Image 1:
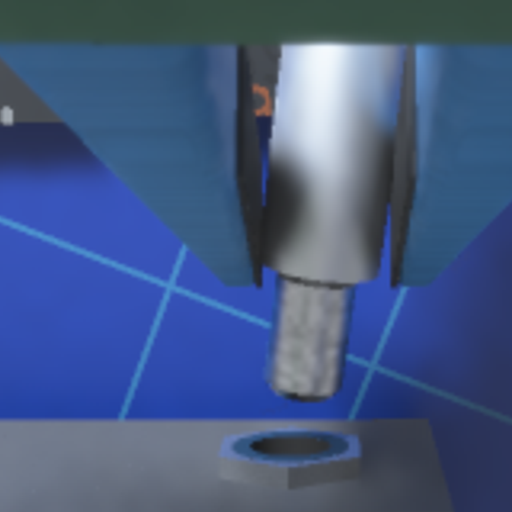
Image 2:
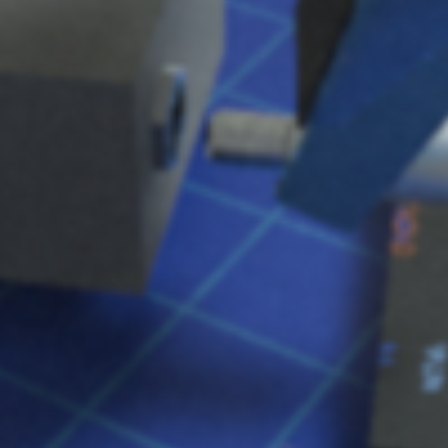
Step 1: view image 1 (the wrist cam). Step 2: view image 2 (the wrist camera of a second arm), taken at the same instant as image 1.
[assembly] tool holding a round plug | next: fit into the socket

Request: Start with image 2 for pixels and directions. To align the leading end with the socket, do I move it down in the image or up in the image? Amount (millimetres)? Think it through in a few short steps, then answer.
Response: Leading end at (210, 136), socket at (176, 119)
Gap along the axis ≈ 5.4 mm
Pushed straight in, it lands at (175, 132)
Its miss has a component of 13.6 px down in the image
Scale that way ≈ 6.65 px/mm
Offset = 13.6 / 6.65 = 2.0 mm
Answer: up, 2.0 mm
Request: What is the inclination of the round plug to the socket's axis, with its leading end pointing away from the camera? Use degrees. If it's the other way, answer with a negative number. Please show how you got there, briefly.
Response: If it were straight, the round plug would be seen about 81° from end-on
It's seen about 72° from end-on
Its back end leans 81 - 72 = 9° towards the camera, so its leading end points away from the camera
Answer: 9
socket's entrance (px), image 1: (290, 446)
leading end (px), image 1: (301, 393)
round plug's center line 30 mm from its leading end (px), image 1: (338, 110)
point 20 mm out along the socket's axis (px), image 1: (288, 259)
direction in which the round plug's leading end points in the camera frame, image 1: [-0.14, 0.93, 0.34]
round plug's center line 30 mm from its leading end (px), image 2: (406, 157)
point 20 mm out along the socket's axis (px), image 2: (308, 132)
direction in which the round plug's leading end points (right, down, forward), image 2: [-0.93, -0.14, 0.34]
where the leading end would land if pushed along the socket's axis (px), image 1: (301, 442)
